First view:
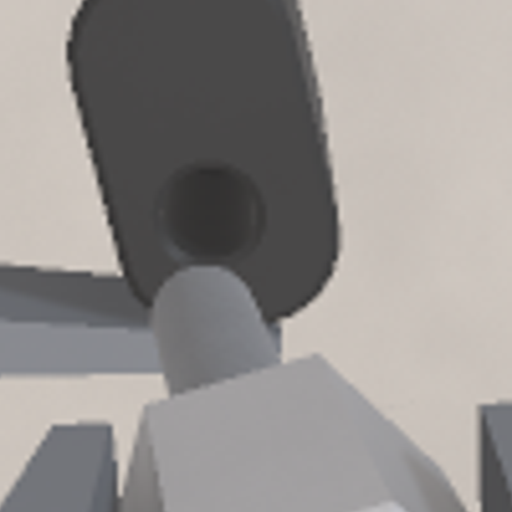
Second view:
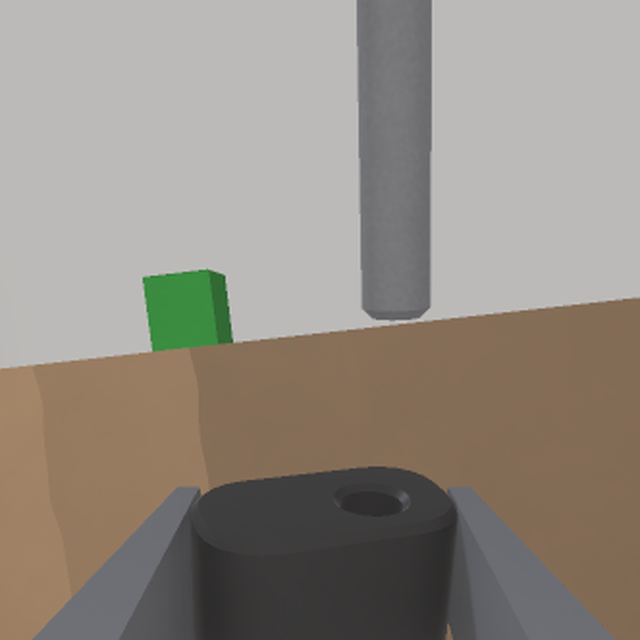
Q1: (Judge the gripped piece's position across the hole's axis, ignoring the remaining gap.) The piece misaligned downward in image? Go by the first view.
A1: Yes
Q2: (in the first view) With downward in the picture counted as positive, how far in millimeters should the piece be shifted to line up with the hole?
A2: -2 mm
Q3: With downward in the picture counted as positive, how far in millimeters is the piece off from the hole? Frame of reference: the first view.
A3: +2 mm
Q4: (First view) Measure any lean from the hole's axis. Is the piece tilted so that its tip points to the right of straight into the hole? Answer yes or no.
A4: no
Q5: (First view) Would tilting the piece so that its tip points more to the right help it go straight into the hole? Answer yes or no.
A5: yes
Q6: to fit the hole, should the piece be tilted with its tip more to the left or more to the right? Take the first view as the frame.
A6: right
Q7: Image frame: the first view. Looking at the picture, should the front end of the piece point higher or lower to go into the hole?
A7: higher
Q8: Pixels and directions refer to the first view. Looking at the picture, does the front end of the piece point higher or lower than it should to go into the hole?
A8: lower
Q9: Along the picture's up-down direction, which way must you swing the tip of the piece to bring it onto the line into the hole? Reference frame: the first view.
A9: Upward
